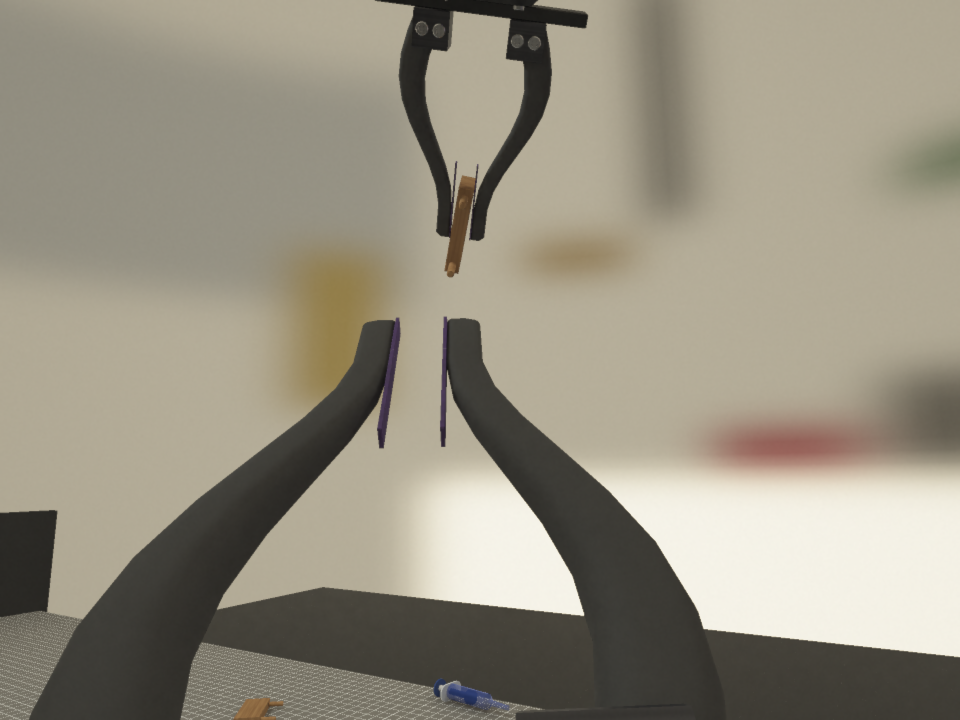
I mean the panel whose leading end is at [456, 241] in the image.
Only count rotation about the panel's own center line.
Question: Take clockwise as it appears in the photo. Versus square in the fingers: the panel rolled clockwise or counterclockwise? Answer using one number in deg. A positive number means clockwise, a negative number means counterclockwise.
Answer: 4.6
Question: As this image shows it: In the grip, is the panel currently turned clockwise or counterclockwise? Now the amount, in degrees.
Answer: Clockwise, 4.6°
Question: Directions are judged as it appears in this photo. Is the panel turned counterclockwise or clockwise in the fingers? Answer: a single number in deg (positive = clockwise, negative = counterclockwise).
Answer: 4.6
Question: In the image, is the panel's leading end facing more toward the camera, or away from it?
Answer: Toward
